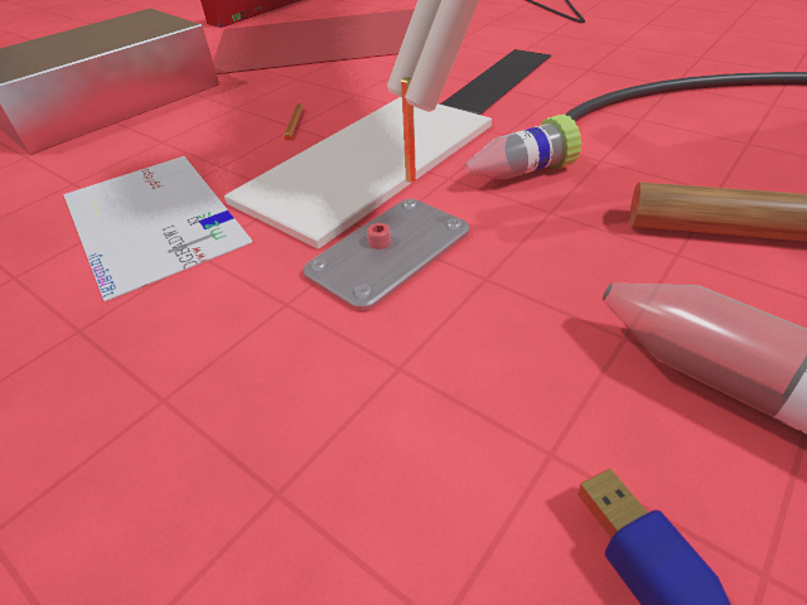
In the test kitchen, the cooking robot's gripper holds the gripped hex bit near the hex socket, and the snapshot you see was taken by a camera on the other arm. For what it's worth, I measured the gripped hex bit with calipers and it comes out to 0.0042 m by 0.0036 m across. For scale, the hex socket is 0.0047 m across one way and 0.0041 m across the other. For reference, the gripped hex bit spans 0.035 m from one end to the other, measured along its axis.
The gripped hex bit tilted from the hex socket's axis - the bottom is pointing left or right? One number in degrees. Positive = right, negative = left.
-1
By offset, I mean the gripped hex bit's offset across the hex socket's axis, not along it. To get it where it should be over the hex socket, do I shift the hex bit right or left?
left
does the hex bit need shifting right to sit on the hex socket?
no
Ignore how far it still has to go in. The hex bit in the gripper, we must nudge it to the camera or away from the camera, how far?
To the camera, 12.9 mm.
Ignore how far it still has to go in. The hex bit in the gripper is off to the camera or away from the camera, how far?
Away from the camera, 12.9 mm.
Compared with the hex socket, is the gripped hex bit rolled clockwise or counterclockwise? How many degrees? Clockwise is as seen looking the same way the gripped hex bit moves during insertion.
Can't tell exactly from this view: somewhere between 52 degrees clockwise and 9 degrees clockwise. A closer look or another angle would help.
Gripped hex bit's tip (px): [410, 180]
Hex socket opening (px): [378, 228]
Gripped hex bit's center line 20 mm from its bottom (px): [408, 126]
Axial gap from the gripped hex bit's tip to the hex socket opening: 10.8 mm
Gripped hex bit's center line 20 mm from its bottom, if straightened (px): [408, 126]
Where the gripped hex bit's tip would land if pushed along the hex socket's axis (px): [412, 205]
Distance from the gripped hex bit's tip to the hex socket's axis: 18.2 mm
